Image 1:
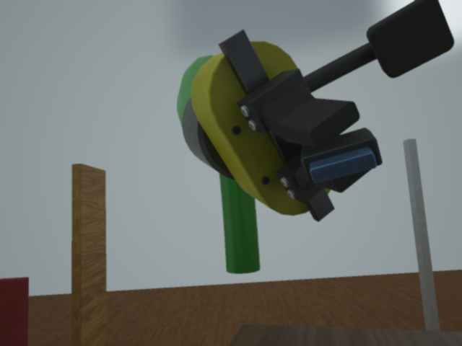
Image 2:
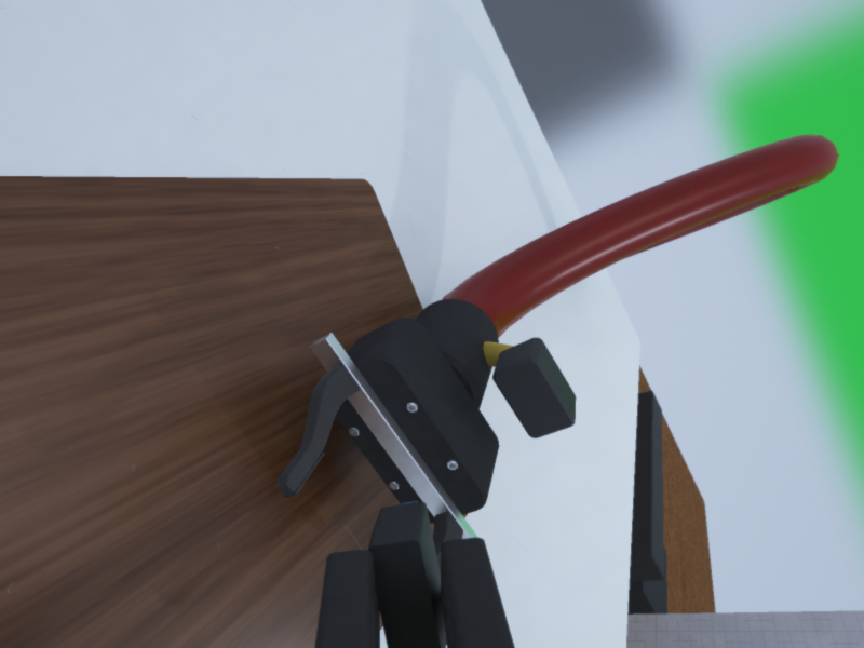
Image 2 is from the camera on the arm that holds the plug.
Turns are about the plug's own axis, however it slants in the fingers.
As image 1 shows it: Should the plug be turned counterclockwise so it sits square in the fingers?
yes
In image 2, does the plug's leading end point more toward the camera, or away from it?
away
